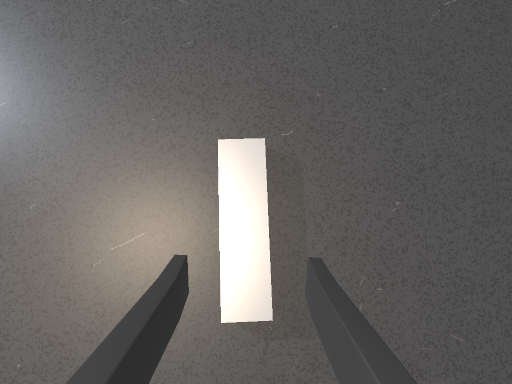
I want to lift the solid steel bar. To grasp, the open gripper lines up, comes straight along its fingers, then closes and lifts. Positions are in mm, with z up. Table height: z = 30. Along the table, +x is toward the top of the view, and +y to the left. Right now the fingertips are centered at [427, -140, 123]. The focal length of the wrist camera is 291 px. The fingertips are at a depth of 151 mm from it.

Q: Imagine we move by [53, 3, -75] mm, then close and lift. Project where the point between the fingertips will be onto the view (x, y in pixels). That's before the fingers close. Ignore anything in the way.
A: [244, 194]

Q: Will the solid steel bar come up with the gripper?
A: Yes

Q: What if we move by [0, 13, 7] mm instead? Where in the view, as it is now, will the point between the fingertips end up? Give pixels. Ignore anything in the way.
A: [220, 277]

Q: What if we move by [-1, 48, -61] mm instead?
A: [180, 265]

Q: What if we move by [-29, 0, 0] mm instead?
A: [247, 336]

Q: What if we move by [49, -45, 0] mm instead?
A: [330, 181]

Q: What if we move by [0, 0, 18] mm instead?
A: [247, 280]

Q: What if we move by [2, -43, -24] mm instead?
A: [318, 267]

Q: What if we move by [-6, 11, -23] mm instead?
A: [229, 281]
